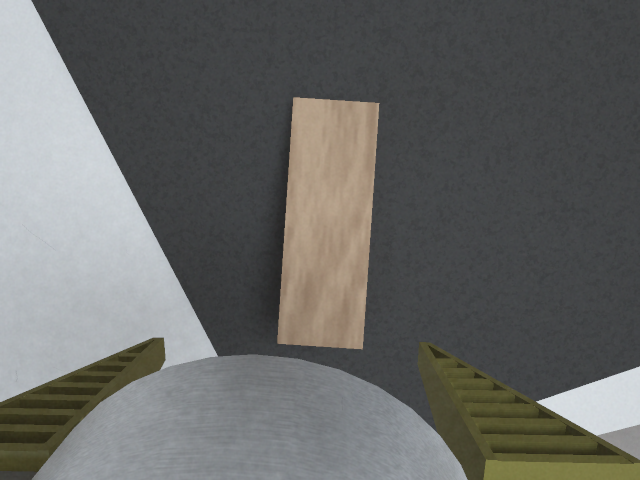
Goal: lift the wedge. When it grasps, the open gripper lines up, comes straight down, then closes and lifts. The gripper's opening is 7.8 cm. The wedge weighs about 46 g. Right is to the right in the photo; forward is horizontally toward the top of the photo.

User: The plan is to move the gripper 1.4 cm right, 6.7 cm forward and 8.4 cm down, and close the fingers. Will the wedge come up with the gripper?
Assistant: No
